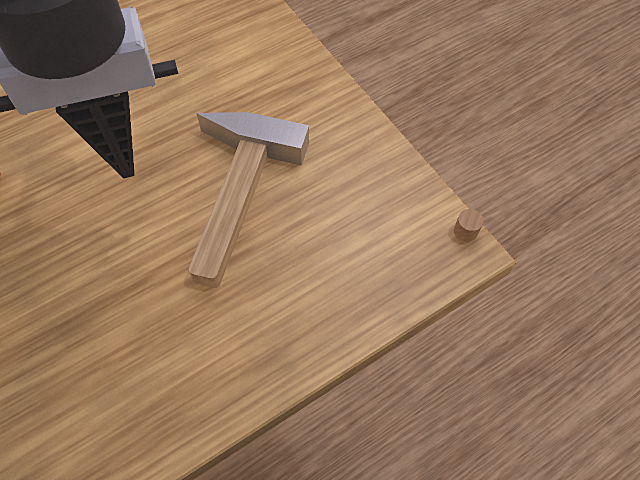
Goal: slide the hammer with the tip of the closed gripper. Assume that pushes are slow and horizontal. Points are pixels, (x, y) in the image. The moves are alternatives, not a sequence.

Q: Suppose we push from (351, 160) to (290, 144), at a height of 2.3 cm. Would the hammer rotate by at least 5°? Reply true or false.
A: false

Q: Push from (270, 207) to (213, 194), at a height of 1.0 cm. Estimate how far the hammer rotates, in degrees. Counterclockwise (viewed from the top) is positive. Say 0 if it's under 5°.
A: -31

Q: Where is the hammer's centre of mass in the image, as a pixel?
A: (259, 141)

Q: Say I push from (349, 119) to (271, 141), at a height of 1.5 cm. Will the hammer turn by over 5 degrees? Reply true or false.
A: true

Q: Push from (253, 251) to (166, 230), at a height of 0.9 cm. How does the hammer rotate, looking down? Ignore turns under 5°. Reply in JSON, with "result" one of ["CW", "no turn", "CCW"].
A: {"result": "CW"}

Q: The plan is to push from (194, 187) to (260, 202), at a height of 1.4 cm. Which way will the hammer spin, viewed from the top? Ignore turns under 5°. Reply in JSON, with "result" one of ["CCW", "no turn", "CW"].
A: {"result": "CCW"}
